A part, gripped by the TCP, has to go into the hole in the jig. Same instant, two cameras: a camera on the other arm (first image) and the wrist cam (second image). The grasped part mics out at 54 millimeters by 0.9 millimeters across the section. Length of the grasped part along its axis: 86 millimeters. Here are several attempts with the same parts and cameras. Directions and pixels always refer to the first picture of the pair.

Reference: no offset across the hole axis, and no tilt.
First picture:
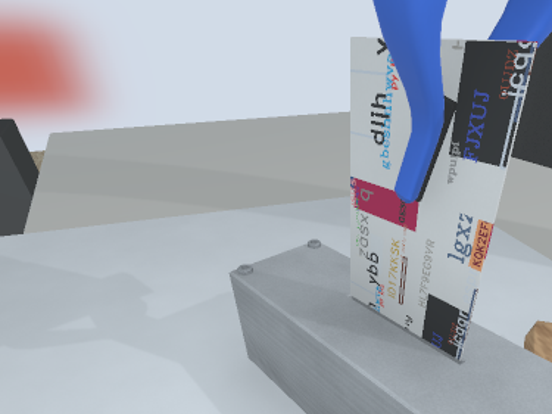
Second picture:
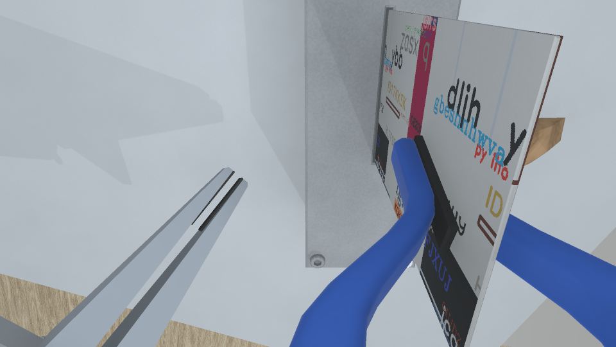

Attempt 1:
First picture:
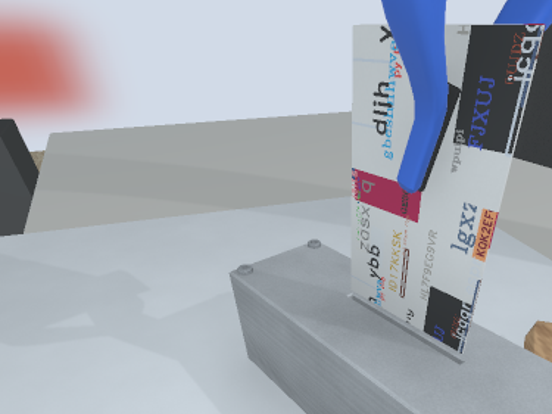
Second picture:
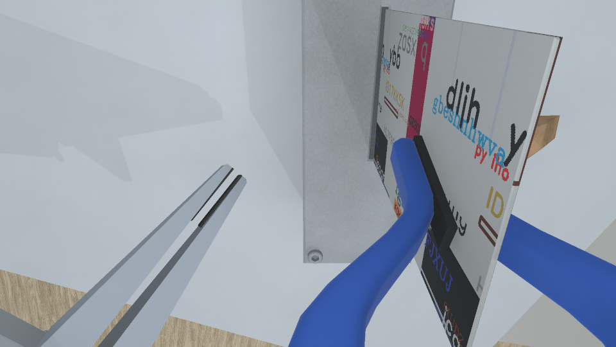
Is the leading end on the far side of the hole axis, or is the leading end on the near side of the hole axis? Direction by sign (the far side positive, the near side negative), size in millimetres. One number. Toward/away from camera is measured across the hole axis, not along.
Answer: 0
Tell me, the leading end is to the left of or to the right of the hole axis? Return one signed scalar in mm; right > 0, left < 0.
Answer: 0
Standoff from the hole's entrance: 3 mm
